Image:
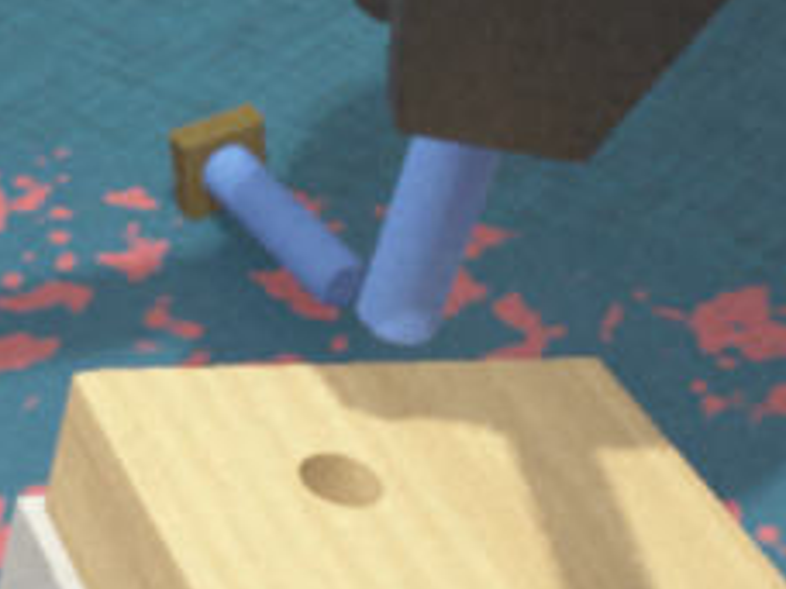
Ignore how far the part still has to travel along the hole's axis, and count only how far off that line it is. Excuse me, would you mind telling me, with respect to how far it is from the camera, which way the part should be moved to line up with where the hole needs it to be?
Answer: Nearer the camera
